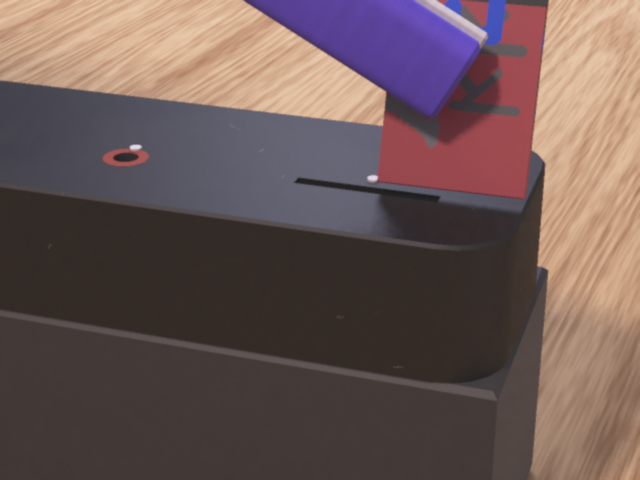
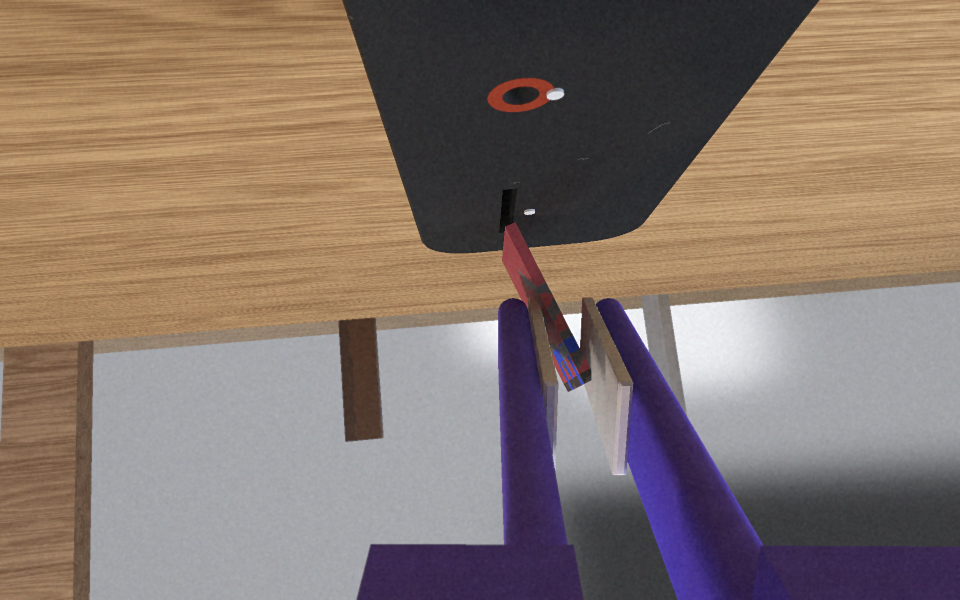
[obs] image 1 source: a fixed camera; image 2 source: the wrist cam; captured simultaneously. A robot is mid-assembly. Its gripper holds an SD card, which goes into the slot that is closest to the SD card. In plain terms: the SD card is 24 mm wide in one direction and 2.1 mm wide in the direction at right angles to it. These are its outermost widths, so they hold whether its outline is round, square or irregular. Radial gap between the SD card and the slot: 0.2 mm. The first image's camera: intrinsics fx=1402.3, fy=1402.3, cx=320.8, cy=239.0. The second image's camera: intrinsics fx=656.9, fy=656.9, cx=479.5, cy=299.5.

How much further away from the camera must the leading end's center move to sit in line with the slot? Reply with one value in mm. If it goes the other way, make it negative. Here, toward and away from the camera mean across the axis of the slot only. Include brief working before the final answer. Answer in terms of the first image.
The first image: leading end at [450, 190], slot at [366, 189]
The second image: leading end at [507, 242], slot at [507, 212]
Let g be the gap along the axis, d the offset away from the first image's camera, and s the offset to the right in the first image
s ≈ 13.6 mm
In the first image it looks 0.1 mm out along the axis: 0.92 g + 0.4 d - 0.01 s = 0.1
In the second image it looks -0.6 mm across the axis (right is positive): 0.99 d + 0.17 s = -0.6
Solving: g = 1.5 mm, d = -2.9 mm
Answer: 2.9

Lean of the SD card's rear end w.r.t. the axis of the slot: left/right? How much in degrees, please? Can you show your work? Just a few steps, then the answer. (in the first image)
Leading end at [450, 190]
20 mm back along its center line: [464, 65]
If it were straight, that would be at [456, 71]
The difference has a component of 9.1 px right
At about 6.42 px/mm, that's 9.1 / 6.42 = 1.4 mm
Its rear end leans asin(1.4 / 20) = 4° that way, so its leading end points left
Answer: 4 degrees right

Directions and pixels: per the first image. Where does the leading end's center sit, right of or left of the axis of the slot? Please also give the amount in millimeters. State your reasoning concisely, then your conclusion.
Leading end at [450, 190], slot at [366, 189]
Gap along the axis ≈ 1.6 mm
Pushed straight in, it lands at [450, 199]
Its miss has a component of 83.9 px right
Scale that way ≈ 6.18 px/mm
Offset = 83.9 / 6.18 = 13.6 mm
Answer: 13.6 mm right

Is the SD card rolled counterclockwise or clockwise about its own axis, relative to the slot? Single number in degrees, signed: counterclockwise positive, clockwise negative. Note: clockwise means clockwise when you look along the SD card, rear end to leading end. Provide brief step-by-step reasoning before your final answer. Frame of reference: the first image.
Across its leading end, its midline runs from [378, 181] to [524, 199]
Matched to the slot, that would run from [378, 181] to [524, 199]
So it's rolled about 0°
Answer: 0

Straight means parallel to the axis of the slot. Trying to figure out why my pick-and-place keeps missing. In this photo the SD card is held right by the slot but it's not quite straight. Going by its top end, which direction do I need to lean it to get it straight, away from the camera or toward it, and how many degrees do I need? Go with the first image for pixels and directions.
Toward the camera, 20°
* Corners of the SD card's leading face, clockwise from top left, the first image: [376, 182], [380, 181], [525, 199], [523, 199]
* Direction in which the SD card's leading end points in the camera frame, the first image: [-0.10, 0.99, 0.11]
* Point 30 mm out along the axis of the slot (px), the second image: [525, 378]
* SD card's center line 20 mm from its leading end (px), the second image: [552, 330]
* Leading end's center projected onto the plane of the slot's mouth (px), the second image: [506, 234]
